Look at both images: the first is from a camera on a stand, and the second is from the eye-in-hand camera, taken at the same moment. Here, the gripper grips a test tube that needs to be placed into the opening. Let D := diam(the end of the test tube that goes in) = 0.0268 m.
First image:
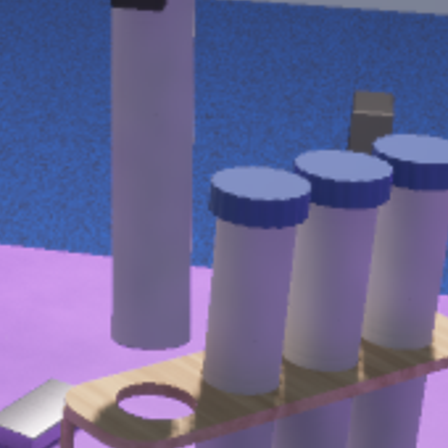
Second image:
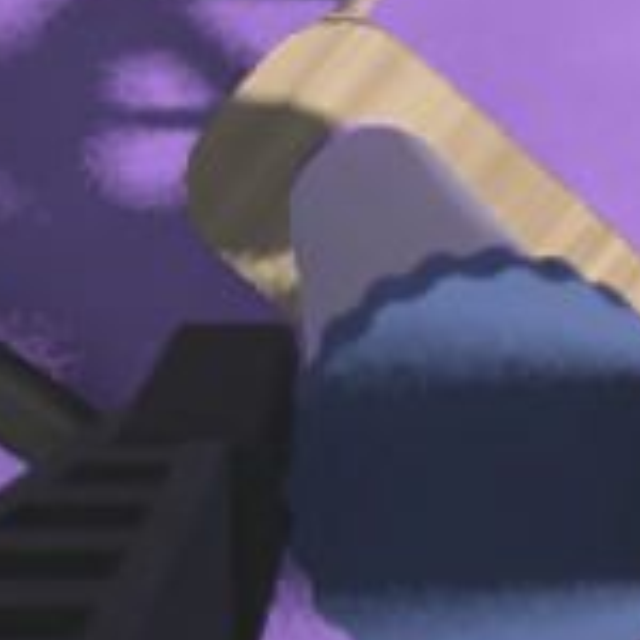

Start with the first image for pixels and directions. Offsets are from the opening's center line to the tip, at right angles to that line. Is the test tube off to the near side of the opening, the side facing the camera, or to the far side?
far
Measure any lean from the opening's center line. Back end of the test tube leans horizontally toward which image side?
Left
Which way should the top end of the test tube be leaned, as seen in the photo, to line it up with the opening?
Right
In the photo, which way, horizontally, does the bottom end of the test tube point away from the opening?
Right
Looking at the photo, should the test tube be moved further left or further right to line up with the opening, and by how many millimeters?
Further right, 3.6 mm
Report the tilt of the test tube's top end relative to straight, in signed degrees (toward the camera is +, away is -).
-10.1°
